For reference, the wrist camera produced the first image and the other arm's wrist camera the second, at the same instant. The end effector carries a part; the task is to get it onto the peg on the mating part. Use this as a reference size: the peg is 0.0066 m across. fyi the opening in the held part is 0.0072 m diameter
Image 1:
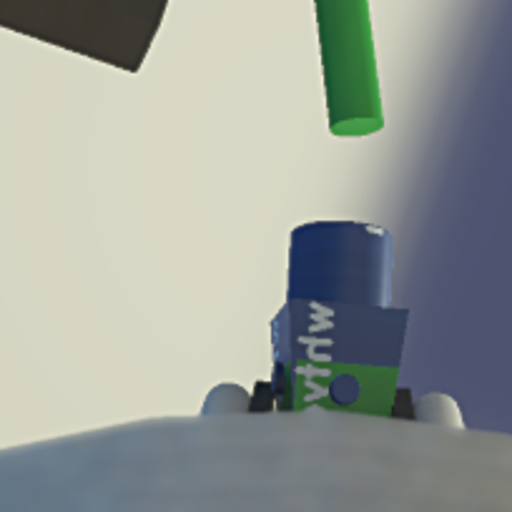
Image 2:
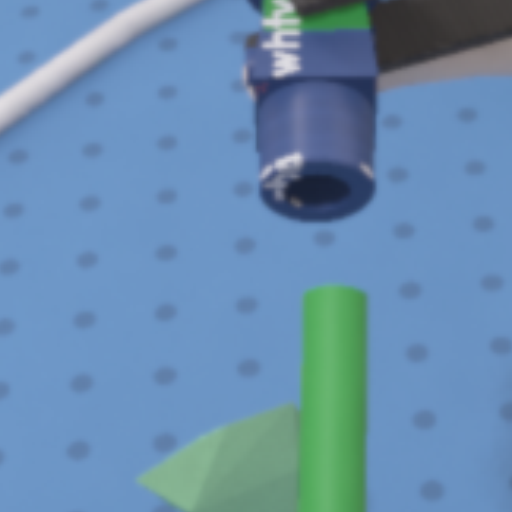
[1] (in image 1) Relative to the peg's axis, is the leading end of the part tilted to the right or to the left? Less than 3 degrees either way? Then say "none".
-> Right

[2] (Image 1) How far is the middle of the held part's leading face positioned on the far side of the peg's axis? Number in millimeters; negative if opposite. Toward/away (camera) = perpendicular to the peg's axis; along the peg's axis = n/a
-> 1.3

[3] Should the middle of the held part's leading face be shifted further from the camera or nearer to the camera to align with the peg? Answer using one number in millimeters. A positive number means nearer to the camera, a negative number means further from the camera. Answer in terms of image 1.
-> 1.3

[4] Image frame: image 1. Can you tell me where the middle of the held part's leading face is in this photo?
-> x=341, y=234

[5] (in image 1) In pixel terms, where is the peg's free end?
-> x=357, y=127

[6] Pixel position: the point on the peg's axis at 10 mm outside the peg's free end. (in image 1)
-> x=366, y=206

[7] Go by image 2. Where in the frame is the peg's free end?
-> x=335, y=296

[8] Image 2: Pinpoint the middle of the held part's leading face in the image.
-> x=317, y=193

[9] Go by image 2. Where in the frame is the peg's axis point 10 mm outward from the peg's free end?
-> x=337, y=205

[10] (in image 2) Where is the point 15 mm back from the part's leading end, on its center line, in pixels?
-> x=315, y=76

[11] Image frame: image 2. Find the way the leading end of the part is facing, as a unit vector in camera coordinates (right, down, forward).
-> [0.01, 0.85, -0.53]

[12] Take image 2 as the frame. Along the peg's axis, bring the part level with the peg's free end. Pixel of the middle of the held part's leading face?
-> x=314, y=306

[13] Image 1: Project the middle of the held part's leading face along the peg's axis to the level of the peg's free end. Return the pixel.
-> x=329, y=134

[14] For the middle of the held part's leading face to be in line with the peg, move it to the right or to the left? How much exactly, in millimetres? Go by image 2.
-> 2.1 mm right

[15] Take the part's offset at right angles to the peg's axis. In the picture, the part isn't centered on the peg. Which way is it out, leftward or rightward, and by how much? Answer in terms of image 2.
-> Leftward, 2.1 mm
